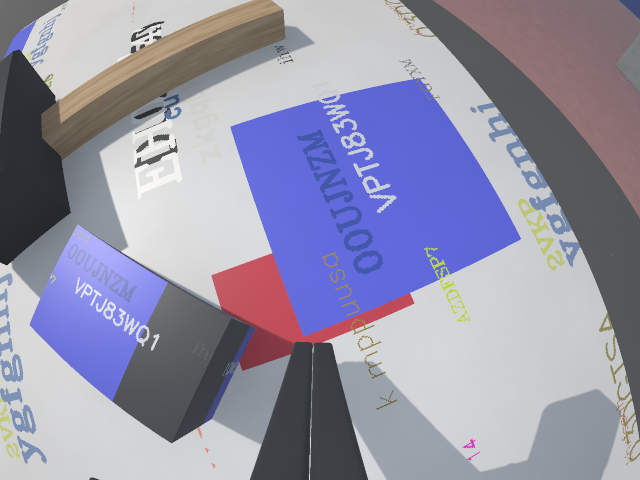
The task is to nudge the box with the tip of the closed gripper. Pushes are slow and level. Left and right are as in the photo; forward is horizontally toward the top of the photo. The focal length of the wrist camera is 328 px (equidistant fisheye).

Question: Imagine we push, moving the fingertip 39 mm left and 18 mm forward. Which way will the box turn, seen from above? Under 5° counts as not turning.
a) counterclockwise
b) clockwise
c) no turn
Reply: a
